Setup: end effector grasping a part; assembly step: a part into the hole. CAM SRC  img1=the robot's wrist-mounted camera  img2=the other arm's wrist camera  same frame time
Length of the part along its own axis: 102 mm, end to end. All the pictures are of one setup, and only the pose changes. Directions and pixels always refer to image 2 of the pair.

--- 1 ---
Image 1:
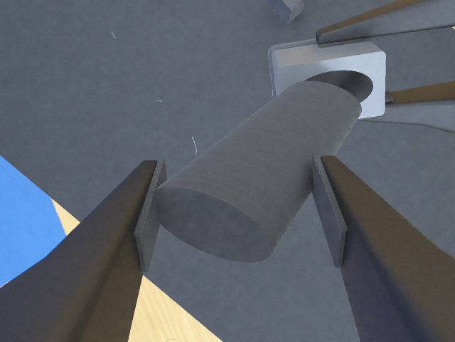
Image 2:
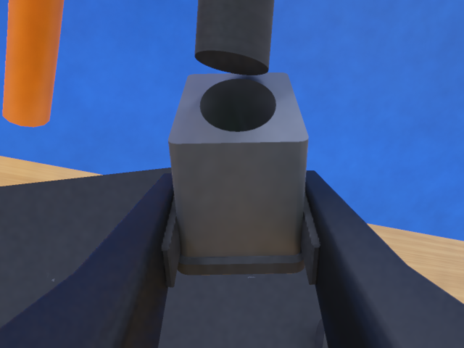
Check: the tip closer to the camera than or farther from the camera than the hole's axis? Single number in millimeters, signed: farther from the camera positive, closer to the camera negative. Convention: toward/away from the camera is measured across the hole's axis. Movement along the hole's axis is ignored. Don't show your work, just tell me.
5.7

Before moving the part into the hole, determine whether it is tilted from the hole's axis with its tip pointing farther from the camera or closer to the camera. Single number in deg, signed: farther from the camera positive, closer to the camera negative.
-25

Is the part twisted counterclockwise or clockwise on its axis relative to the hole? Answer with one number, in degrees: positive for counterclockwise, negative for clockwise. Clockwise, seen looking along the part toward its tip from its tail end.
-15

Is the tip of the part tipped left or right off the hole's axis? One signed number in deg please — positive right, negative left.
-6

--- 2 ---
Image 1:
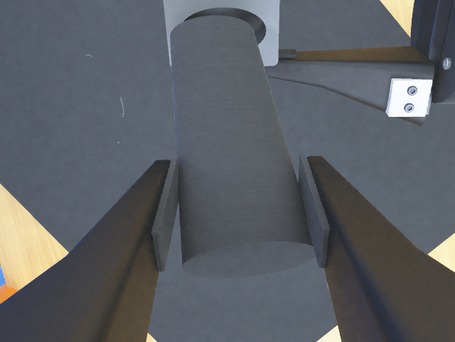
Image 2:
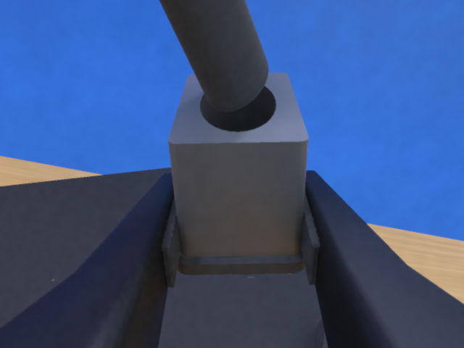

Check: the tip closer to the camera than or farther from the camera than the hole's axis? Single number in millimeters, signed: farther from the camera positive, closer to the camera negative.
4.1

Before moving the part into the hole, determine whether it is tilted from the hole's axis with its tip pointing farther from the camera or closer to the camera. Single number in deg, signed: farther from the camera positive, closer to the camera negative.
7

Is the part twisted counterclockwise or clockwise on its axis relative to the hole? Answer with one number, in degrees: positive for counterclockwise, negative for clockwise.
-1

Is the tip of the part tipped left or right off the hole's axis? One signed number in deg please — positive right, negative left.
20

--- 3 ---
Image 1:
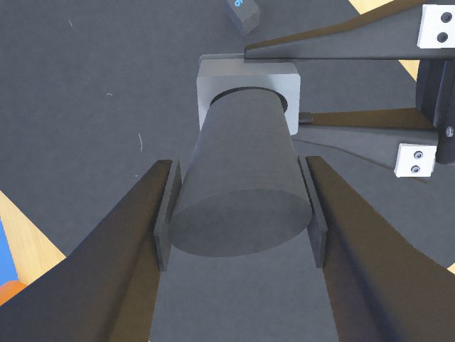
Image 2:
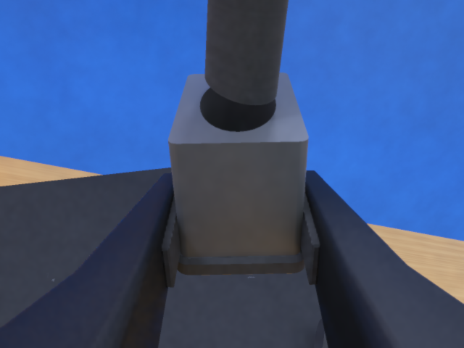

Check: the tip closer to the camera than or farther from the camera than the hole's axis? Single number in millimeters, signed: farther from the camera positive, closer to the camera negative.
2.5

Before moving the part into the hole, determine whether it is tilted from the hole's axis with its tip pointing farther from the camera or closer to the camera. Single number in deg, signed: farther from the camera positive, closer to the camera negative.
-2

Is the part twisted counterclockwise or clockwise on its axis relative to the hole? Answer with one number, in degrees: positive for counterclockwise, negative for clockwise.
11

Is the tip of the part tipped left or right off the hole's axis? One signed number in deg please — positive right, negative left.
-6

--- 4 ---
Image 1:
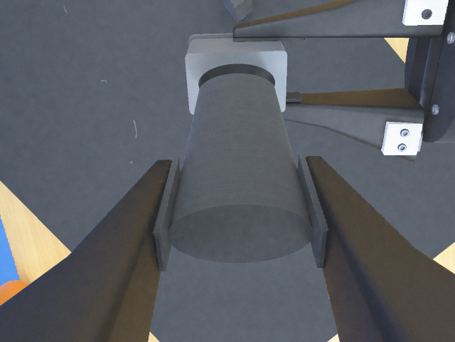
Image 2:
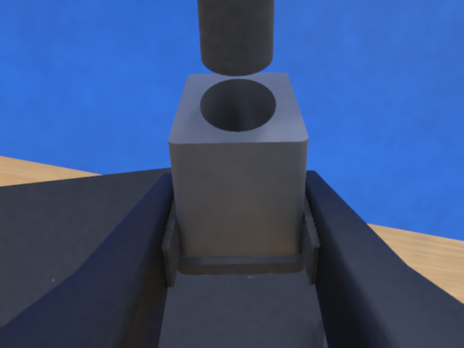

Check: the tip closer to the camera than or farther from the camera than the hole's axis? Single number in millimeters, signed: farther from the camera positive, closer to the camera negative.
0.0

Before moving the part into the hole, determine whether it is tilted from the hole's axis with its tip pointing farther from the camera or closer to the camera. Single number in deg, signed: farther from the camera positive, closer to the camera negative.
0

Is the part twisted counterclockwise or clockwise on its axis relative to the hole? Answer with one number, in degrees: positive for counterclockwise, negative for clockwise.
0

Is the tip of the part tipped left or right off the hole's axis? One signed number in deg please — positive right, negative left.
0

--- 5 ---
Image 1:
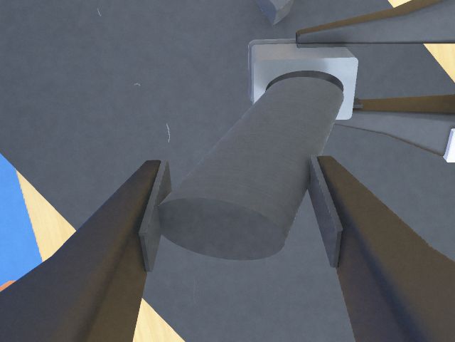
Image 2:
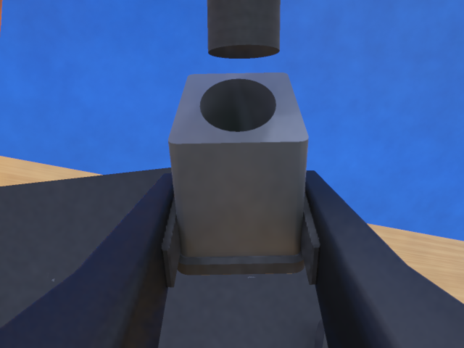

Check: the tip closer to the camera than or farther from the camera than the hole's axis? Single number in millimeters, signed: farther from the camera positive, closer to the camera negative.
2.0

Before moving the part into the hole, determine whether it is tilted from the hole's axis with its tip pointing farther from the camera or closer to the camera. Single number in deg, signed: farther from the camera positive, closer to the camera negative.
-20

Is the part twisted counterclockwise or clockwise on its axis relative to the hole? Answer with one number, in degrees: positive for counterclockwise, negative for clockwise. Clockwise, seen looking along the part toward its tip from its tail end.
3

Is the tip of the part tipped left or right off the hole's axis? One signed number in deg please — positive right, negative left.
-1

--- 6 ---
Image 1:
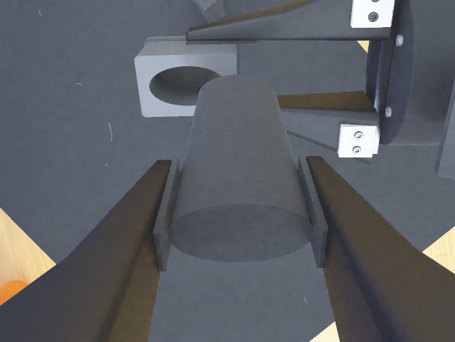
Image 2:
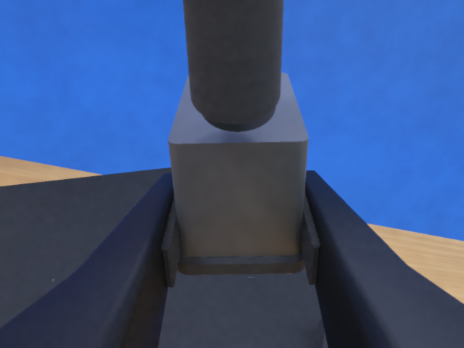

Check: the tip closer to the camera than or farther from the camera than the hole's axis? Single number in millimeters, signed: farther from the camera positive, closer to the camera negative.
-22.9

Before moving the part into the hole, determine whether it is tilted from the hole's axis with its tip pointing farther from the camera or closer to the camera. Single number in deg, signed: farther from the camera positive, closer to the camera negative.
0

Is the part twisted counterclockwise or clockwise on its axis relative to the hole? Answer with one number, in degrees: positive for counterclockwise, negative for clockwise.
0

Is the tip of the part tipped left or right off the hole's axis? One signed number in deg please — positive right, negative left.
0
